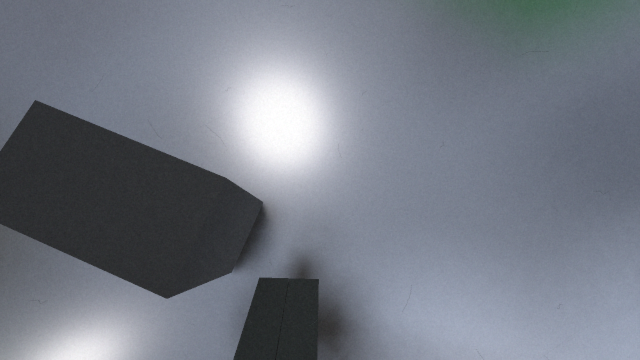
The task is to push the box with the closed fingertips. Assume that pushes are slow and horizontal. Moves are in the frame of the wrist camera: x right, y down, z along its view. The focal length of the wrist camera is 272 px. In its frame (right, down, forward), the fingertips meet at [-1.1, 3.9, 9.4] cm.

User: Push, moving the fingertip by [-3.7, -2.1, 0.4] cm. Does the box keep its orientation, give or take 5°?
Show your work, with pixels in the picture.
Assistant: The push goes from [289, 293] to [188, 232].
In the picture, it goes mostly left.
The center of mass is at [153, 203]. Projected to the push's height, it's at [128, 198].
The push's line passes through the center of mass.
Pushing left, through the center of mass, slides it with almost no turn.
Answer: Yes.

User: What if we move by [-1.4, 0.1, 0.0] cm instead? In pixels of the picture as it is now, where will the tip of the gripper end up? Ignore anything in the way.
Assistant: [250, 297]

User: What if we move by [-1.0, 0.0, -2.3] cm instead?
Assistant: [243, 328]

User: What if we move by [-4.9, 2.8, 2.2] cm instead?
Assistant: [179, 337]

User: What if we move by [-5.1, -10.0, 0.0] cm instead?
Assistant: [143, 5]

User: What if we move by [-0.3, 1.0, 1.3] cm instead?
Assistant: [285, 306]

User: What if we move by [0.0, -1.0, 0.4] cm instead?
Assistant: [290, 259]
